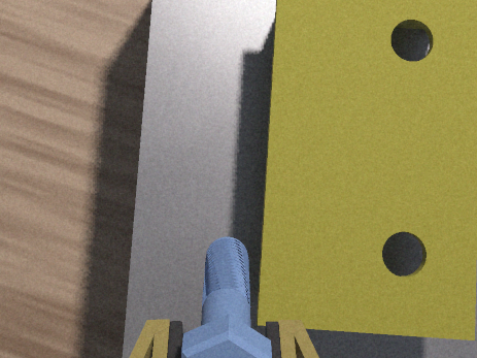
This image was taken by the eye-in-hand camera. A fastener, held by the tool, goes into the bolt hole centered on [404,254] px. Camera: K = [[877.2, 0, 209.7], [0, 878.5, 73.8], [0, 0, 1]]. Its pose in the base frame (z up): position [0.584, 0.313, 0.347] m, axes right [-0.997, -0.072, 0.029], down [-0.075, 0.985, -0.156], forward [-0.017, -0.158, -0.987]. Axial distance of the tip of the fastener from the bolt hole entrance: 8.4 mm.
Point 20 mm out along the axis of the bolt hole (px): (426, 258)
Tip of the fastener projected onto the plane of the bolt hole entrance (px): (225, 254)
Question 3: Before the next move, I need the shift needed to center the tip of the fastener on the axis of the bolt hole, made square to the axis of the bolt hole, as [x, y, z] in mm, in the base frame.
[-43.3, -3.0, 0.0]
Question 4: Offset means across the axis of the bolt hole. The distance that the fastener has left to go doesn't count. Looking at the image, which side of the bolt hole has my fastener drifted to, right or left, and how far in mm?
Left, 43.4 mm
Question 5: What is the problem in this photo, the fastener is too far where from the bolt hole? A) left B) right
A
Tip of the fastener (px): (227, 255)
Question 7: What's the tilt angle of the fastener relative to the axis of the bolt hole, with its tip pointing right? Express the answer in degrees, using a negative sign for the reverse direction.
3
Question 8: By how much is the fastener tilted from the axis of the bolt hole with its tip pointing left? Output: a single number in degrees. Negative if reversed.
-3
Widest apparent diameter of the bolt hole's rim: 46 px
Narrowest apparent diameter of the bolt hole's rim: 44 px
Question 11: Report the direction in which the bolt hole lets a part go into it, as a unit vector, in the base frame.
[0.00, 0.00, -1.00]
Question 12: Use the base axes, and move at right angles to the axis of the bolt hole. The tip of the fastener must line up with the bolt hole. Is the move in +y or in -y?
-y
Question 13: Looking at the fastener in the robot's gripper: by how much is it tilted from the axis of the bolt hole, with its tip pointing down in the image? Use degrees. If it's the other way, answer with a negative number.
-20
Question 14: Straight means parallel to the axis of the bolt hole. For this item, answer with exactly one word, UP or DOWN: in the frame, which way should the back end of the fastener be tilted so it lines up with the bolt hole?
UP
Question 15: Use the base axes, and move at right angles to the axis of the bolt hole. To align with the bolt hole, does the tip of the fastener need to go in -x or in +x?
-x
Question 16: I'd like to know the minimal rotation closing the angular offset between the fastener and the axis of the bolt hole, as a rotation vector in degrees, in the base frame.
[20, -2, 0]
